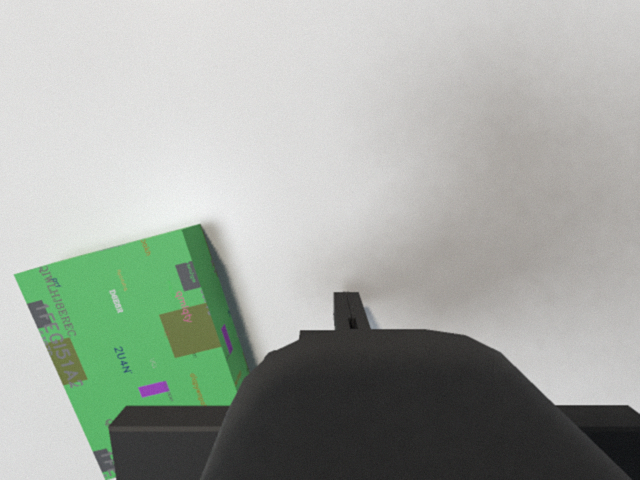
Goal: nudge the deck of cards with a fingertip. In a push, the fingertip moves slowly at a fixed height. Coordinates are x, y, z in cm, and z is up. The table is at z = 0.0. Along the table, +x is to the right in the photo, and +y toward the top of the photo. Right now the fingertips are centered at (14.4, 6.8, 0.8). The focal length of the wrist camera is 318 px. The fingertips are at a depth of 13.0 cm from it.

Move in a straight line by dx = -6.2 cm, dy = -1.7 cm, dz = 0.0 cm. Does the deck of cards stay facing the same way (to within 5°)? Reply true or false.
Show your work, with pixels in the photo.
The push goes from (345, 302) to (196, 341).
In the photo, it goes mostly left.
The center of mass is at (152, 352).
The push's line passes through the center of mass.
Pushing left, through the center of mass, slides it with almost no turn.
Answer: true
